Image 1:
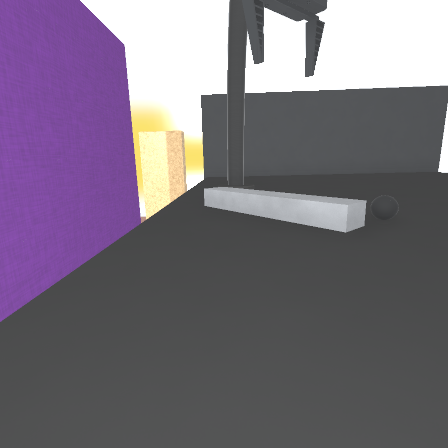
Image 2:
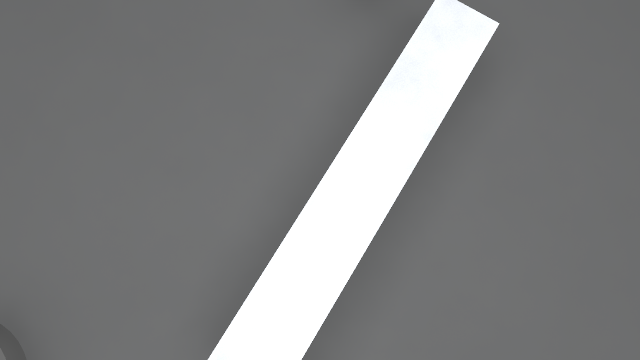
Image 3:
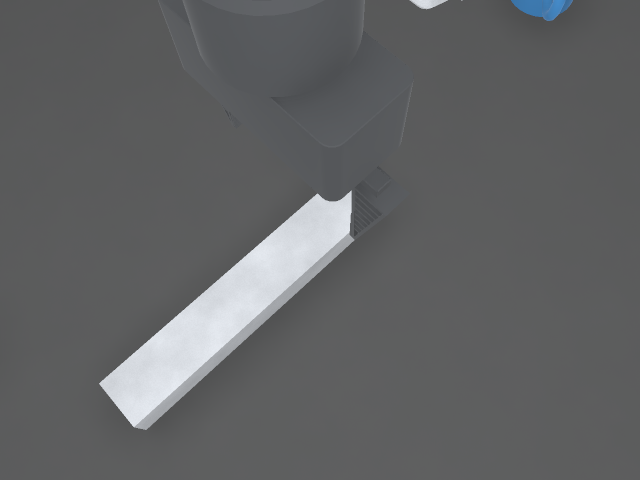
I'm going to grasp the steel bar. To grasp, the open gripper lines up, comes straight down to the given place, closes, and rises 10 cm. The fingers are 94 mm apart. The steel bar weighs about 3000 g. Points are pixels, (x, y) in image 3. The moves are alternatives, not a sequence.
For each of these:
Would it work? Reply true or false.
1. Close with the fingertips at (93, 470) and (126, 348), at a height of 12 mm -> false
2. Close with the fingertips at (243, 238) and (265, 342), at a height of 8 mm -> false
